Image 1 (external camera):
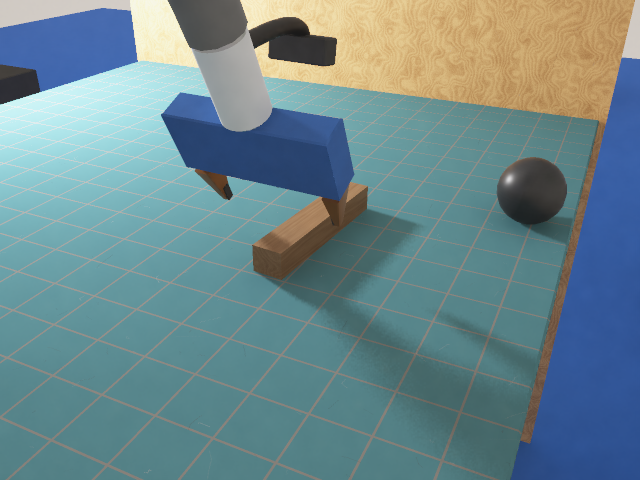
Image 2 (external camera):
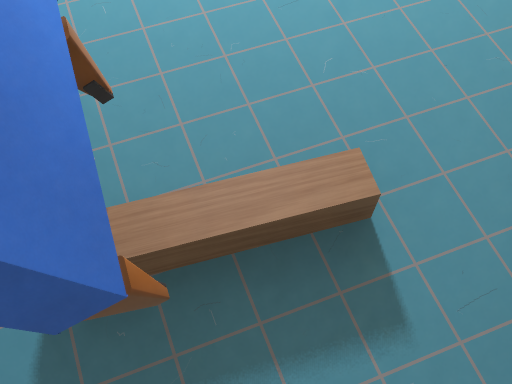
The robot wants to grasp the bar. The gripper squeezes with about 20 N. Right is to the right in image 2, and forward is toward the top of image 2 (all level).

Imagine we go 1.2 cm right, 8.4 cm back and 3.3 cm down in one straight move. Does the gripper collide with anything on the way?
Yes.
